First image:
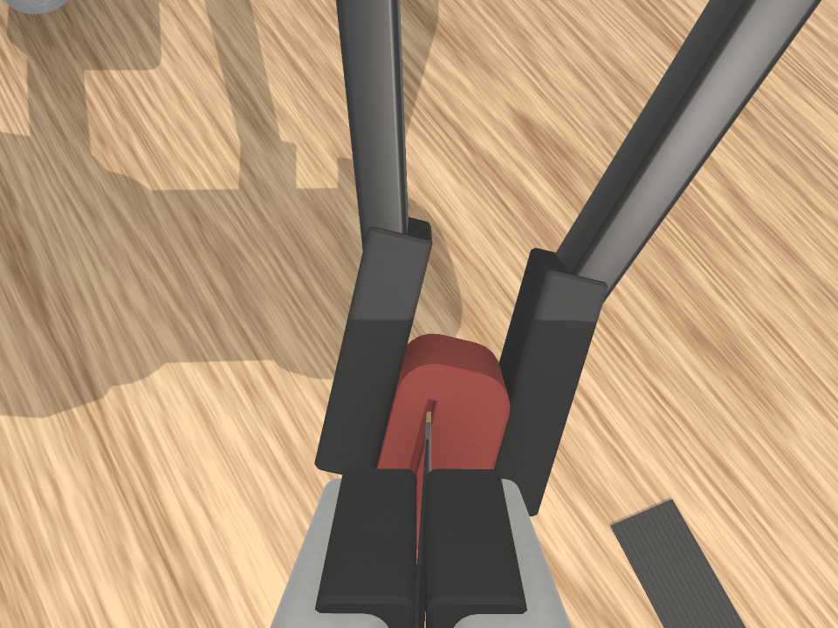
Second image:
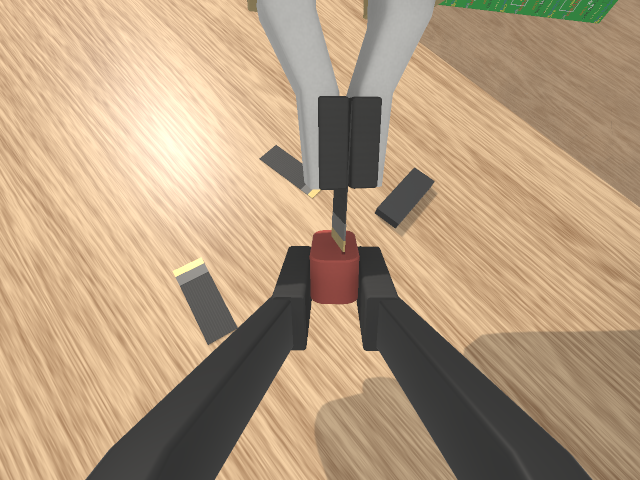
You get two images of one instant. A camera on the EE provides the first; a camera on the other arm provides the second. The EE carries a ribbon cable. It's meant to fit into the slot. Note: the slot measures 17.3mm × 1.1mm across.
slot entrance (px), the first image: [418, 455]
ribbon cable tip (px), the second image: [337, 243]
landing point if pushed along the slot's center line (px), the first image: [428, 464]
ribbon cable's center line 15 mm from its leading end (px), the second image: [339, 203]

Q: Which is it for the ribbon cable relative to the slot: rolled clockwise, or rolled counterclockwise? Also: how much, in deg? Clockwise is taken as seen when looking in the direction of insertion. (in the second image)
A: counterclockwise, 14°

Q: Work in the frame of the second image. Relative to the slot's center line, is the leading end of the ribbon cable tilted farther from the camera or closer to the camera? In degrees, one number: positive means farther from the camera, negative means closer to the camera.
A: 0

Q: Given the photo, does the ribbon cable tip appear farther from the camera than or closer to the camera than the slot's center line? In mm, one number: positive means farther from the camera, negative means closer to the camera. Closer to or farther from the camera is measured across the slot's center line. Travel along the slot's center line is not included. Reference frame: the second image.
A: 1

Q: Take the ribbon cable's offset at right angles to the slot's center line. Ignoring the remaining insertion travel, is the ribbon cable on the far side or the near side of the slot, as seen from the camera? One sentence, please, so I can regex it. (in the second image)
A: It is on the far side.
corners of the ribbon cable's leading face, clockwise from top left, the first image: [426, 412], [431, 412], [430, 516], [426, 516]
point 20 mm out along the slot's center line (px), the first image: [418, 523]
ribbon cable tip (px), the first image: [428, 465]
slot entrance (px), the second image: [342, 245]

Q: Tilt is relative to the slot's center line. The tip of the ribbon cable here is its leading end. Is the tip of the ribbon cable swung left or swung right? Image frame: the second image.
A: It's swung left.

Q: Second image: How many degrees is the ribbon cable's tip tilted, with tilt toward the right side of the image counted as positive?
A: -2°
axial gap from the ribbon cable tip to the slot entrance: 0 mm
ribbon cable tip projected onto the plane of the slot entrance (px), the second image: [337, 244]
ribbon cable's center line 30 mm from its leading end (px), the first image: [422, 579]

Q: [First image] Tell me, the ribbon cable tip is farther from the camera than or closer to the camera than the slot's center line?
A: farther

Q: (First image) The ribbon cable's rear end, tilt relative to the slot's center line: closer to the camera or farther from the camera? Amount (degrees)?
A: 0°
